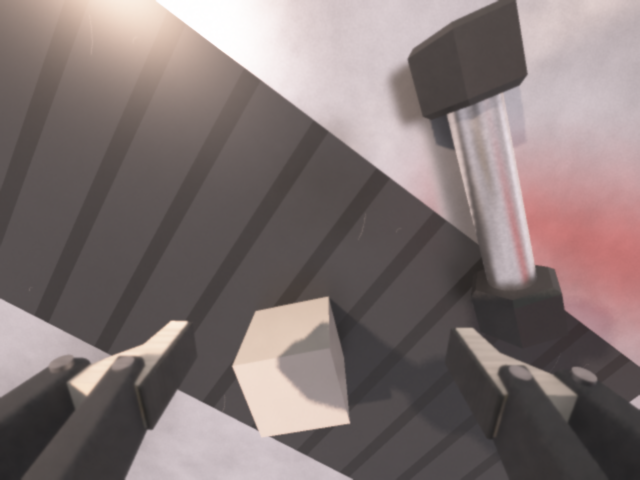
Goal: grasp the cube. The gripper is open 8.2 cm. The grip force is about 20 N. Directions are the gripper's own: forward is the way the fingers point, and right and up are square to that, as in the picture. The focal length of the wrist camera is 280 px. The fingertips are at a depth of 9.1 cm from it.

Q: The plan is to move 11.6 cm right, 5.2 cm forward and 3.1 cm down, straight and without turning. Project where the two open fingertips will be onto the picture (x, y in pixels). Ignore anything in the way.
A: (462, 331) and (618, 334)

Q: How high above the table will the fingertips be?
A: 4.2 cm

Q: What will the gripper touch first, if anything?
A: Nothing
